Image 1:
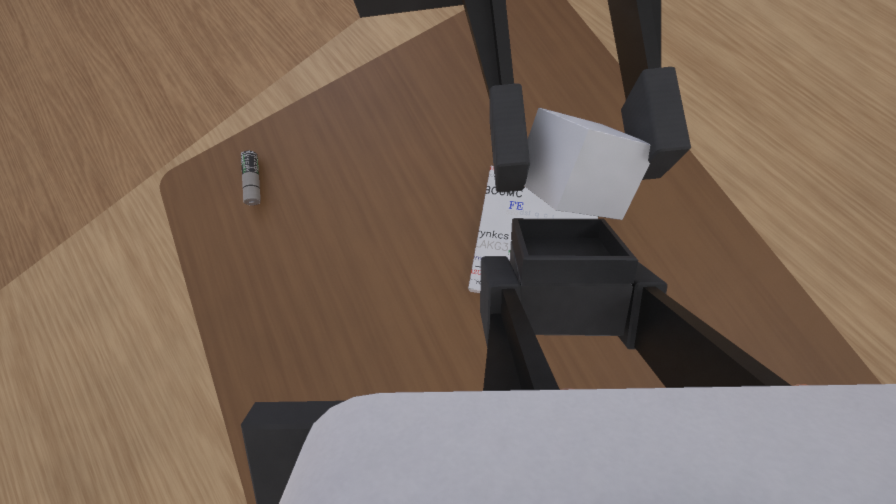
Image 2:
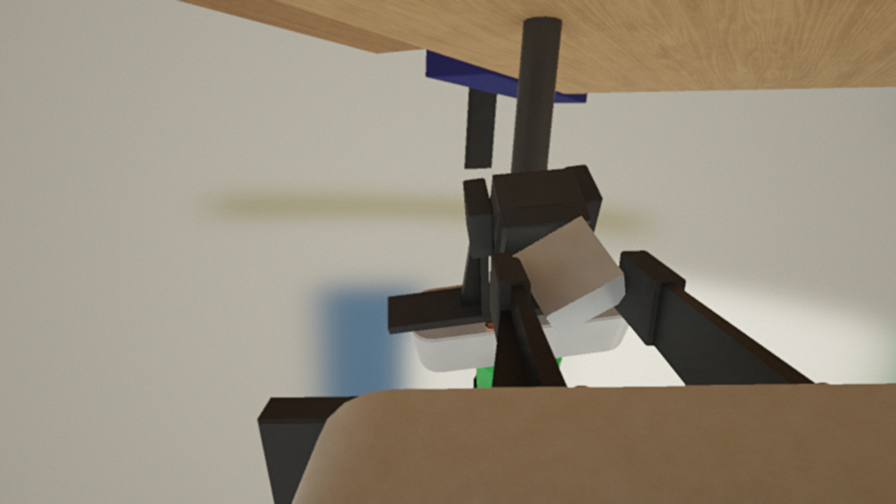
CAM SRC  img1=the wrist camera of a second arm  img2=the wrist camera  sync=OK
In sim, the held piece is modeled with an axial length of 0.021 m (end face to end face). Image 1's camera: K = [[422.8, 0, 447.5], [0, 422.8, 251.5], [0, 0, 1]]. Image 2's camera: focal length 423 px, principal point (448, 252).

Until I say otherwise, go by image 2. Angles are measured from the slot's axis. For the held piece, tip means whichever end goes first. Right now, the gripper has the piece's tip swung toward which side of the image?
Left
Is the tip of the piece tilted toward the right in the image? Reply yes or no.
no
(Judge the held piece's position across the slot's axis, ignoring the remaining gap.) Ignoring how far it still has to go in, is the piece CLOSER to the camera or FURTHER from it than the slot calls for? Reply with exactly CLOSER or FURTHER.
CLOSER
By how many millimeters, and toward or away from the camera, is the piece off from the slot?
9 mm toward the camera.
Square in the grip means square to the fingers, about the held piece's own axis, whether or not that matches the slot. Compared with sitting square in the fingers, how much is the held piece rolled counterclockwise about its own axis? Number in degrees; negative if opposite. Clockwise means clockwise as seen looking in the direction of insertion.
23
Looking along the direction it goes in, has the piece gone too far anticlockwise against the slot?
Yes
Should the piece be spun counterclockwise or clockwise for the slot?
Clockwise
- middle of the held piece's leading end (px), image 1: (566, 198)
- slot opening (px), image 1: (568, 235)
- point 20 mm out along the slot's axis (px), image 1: (576, 164)
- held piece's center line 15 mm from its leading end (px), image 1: (586, 148)
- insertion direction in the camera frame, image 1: [0.01, 0.90, 0.43]
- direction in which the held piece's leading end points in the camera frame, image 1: [-0.27, 0.87, 0.42]
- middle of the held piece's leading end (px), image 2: (552, 251)
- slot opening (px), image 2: (540, 248)
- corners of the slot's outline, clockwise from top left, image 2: (507, 230), (585, 223), (568, 264), (501, 270)
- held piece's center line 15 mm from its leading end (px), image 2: (577, 290)
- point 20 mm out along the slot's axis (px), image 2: (553, 300)
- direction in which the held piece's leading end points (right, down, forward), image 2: [-0.37, -0.77, 0.52]
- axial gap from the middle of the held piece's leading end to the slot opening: 8 mm
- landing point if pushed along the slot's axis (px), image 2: (546, 232)
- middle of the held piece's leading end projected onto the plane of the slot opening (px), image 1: (563, 223)
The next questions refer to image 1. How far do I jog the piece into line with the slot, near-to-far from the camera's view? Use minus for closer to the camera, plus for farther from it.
-9 mm
